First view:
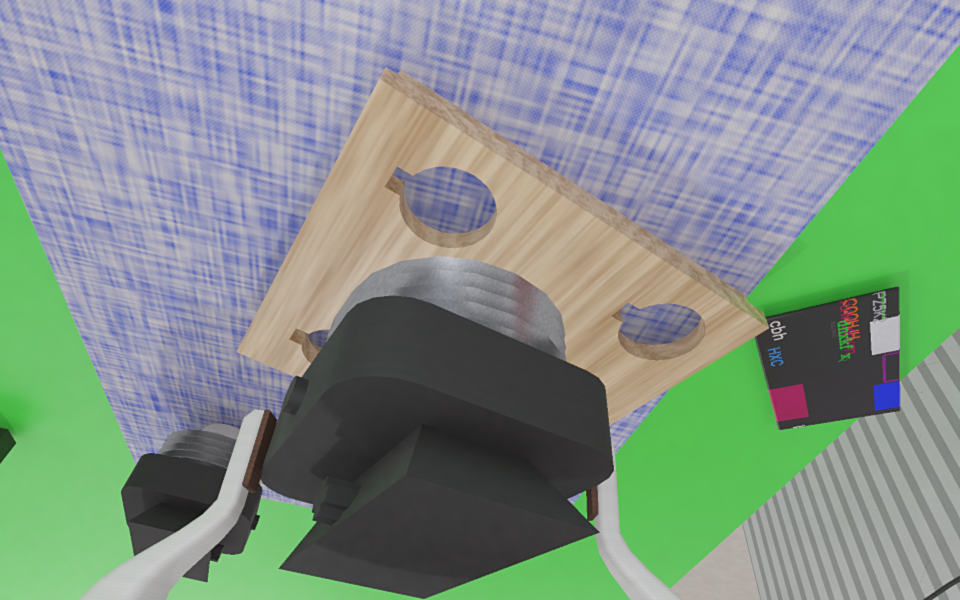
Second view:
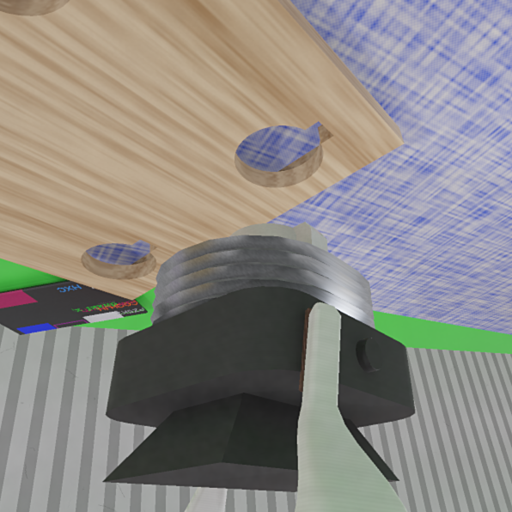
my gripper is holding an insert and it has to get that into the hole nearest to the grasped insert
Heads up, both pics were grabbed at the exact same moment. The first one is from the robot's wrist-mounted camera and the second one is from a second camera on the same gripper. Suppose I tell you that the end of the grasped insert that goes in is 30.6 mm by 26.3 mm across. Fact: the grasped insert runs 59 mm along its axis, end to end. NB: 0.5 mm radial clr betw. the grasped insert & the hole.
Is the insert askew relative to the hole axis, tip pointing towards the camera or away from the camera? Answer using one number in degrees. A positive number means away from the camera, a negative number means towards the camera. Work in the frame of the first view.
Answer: -4

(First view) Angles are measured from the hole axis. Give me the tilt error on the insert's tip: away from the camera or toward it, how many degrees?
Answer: Toward the camera, 4°

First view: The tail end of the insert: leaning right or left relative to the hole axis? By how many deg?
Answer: right, 3 degrees

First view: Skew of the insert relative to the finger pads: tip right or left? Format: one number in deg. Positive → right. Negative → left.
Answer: -1

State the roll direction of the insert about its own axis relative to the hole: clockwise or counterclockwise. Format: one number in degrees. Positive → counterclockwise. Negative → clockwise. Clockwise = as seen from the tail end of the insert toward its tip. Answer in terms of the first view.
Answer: 1

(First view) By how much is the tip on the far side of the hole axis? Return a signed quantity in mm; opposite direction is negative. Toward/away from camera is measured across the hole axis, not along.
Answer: 4

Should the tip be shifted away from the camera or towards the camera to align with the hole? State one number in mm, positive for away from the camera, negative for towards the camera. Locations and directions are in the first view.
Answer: -4

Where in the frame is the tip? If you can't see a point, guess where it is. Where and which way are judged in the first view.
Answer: (449, 298)

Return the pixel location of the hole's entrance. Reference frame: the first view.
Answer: (447, 209)

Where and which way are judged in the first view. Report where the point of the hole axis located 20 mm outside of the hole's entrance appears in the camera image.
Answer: (436, 256)

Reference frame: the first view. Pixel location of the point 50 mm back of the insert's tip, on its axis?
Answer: (423, 500)

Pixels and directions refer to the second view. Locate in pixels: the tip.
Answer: (268, 246)

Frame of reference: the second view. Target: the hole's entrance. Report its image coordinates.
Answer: (279, 159)

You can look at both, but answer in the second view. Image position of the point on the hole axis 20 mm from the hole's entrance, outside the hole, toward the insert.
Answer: (286, 211)

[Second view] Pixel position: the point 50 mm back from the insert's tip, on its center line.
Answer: (268, 436)

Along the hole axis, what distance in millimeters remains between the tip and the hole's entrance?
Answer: 30 mm

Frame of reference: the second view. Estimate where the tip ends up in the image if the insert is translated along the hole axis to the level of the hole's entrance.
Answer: (260, 166)

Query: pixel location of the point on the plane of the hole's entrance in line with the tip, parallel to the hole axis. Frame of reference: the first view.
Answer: (463, 225)
